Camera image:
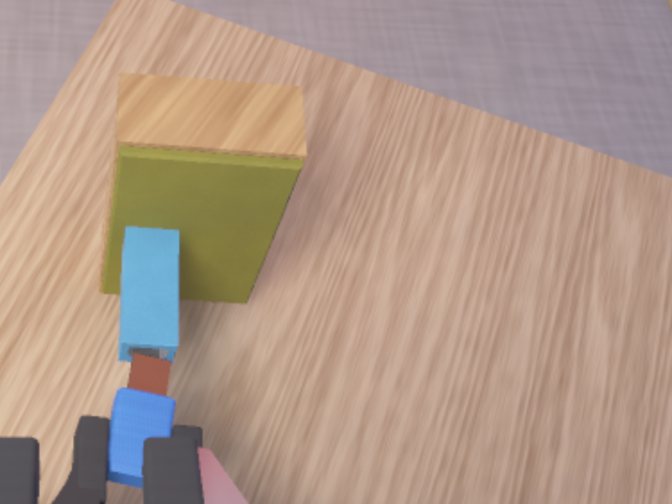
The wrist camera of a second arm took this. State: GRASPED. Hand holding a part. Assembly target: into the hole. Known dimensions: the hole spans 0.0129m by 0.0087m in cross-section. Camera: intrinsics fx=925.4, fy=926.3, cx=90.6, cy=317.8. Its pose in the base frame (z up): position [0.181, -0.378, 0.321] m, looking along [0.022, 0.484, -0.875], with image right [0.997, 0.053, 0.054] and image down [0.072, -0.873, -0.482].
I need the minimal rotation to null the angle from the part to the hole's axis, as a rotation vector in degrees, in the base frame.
[0, 0, 7]
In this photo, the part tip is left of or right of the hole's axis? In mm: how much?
1 mm right
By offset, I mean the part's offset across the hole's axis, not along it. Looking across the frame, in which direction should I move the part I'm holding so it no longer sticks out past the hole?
To the left.
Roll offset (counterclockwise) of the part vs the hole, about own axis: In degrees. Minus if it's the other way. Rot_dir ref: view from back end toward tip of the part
-5
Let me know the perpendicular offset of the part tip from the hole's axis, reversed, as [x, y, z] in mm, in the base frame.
[-1.4, 0.0, 2.1]
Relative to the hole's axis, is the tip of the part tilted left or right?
Right
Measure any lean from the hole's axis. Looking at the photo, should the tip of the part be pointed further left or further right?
It should be pointed further left.
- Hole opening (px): (147, 354)
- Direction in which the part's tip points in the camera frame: [0.17, -0.86, 0.48]
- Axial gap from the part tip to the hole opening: 2 mm
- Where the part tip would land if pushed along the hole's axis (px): (150, 357)
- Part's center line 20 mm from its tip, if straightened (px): (149, 417)
